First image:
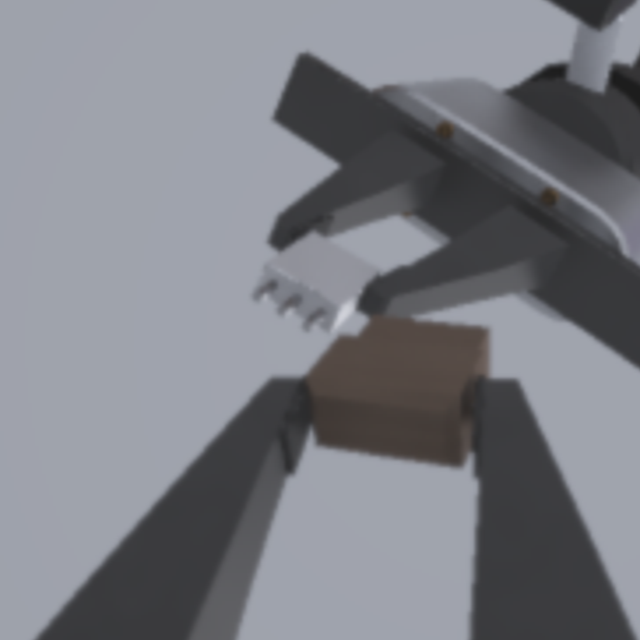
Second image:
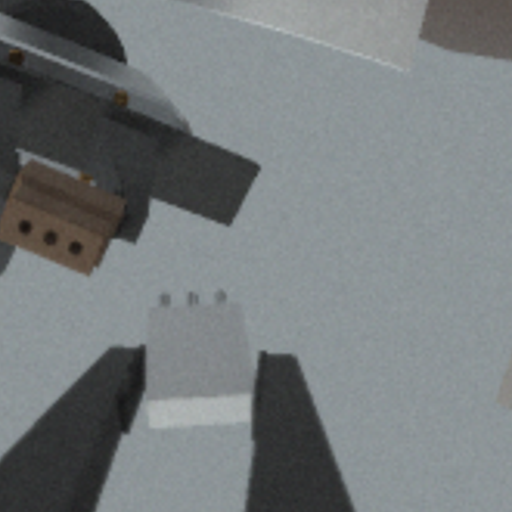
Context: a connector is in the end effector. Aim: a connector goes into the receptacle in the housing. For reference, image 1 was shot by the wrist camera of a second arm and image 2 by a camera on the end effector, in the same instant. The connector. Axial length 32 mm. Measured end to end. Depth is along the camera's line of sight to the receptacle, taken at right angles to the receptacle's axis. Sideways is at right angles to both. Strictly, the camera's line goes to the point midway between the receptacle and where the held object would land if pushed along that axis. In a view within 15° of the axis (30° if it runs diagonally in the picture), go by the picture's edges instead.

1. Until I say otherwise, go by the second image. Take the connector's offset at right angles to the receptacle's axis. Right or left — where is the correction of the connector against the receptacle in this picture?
Left
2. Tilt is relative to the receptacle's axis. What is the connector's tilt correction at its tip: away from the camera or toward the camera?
The tip needs 9° away from the camera.
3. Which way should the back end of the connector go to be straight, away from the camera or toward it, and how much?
Toward the camera, 9 degrees.
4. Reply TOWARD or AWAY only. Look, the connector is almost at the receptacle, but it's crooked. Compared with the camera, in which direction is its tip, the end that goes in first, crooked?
TOWARD
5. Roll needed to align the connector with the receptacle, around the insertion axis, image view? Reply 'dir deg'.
cw 27
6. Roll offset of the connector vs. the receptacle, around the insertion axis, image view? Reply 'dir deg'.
ccw 27
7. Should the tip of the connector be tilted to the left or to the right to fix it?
The tip should be tilted to the right.
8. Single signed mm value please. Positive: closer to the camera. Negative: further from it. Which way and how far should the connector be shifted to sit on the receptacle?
5.1
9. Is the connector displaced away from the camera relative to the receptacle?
Yes
